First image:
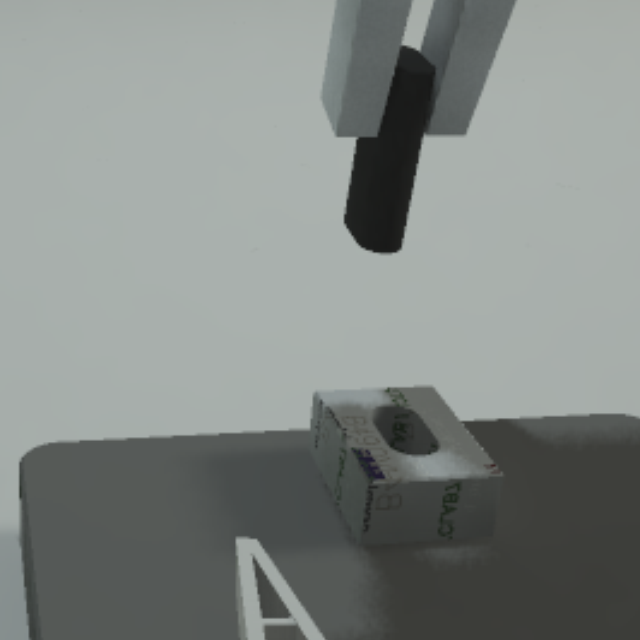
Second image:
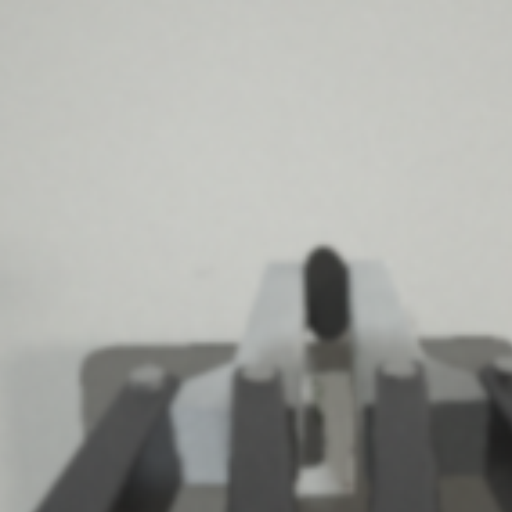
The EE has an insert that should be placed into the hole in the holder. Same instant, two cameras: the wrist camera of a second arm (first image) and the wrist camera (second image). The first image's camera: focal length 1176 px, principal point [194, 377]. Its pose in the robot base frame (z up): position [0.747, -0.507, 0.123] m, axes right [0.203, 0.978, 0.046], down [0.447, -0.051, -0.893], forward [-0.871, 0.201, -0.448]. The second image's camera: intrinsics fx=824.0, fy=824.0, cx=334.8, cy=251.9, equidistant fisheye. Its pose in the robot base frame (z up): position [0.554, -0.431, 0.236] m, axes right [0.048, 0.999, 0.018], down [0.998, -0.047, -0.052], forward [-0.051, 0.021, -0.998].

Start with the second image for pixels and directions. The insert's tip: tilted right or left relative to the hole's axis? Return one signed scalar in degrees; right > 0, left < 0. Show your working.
Tip at [323, 282]
30 mm back along its center line: [327, 295]
If it were straight, that would be at [324, 279]
The difference has a component of 3.0 px right
At about 5.3 px/mm, that's 3.0 / 5.3 = 0.6 mm
Its tail end leans asin(0.6 / 30) = 1° that way, so its tip points left
Answer: -1
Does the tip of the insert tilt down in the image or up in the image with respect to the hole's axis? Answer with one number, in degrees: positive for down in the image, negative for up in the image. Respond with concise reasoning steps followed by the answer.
Tip at [323, 282]
30 mm back along its center line: [327, 295]
If it were straight, that would be at [324, 279]
The difference has a component of 16.1 px down in the image
At about 5.29 px/mm, that's 16.1 / 5.29 = 3.0 mm
Its tail end leans asin(3.0 / 30) = 6° that way, so its tip points up in the image
Answer: -6
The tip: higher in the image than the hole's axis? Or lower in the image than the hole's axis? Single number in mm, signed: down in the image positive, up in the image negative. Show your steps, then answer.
Tip at [323, 282], hole at [308, 436]
Gap along the axis ≈ 20.0 mm
Pushed straight in, it lands at [323, 283]
Its miss has a component of 154.0 px up in the image
Scale that way ≈ 3.98 px/mm
Offset = 154.0 / 3.98 = 38.7 mm
Answer: -38.7
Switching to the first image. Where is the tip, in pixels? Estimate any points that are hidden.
[372, 233]
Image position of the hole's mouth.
[403, 429]
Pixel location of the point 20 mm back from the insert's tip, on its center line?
[390, 130]
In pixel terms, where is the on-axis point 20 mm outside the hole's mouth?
[419, 318]
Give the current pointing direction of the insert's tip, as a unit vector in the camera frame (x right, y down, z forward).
[-0.08, 0.84, 0.53]
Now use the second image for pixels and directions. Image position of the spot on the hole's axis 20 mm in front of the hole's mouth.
[306, 451]
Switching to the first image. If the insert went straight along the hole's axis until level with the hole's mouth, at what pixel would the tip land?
[360, 331]
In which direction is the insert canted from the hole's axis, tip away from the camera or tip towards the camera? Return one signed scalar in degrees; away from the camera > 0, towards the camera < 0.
5
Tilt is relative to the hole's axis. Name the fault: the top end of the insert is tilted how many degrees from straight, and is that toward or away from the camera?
5 degrees toward the camera
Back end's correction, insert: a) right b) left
b
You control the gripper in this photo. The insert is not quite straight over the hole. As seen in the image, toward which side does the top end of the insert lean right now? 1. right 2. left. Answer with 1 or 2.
1
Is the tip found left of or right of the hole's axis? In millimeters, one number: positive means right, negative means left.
-9.7
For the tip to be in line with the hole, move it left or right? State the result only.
Right
